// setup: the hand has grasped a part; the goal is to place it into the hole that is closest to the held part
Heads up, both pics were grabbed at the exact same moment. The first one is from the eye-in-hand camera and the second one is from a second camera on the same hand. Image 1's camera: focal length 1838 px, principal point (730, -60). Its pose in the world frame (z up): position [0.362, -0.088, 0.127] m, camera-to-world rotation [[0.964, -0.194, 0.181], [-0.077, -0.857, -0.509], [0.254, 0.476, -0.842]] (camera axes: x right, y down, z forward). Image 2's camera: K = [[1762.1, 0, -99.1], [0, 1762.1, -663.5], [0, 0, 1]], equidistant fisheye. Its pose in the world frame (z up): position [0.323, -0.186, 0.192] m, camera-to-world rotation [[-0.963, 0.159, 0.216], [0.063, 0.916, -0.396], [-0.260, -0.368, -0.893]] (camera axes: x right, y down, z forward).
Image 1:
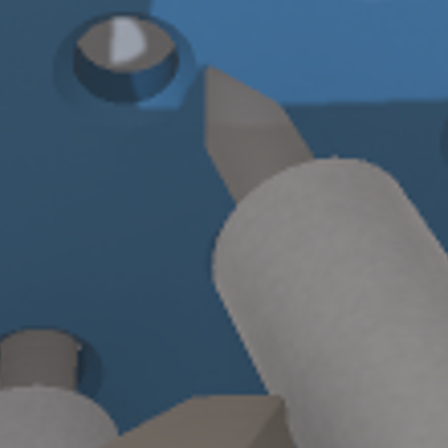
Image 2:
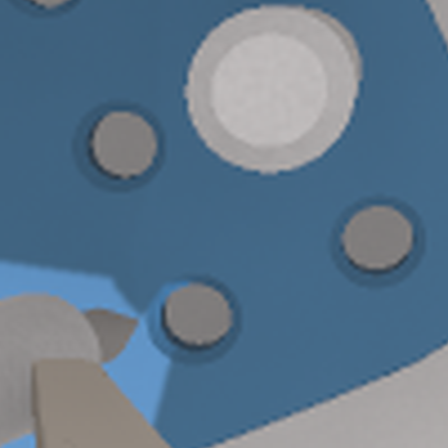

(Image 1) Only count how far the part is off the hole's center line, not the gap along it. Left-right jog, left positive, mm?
6 mm
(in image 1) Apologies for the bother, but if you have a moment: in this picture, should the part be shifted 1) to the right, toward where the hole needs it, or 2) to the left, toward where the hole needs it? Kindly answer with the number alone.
2
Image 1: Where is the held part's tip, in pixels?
(210, 71)
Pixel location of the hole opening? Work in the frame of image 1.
(125, 70)
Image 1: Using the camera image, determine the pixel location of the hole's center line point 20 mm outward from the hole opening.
(117, 250)
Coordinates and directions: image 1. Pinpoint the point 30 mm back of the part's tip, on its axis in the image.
(363, 328)
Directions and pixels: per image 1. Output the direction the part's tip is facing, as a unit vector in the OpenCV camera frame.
[-0.50, -0.43, 0.75]
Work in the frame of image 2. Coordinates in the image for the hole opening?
(194, 320)
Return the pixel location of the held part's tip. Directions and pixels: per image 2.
(134, 322)
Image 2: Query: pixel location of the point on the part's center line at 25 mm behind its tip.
(19, 364)
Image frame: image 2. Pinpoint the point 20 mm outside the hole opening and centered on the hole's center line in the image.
(170, 357)
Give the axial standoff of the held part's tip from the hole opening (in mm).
2 mm
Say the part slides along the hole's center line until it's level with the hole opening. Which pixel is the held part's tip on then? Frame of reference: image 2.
(136, 319)
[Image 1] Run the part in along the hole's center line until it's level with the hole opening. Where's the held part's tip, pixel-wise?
(210, 59)
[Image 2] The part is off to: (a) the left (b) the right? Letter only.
a
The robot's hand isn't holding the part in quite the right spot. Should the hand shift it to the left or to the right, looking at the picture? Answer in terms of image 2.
It should shift it to the right.
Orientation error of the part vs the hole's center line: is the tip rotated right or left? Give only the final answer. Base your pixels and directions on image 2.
right
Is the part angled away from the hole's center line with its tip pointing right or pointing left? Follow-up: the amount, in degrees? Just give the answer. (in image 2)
right, 15°
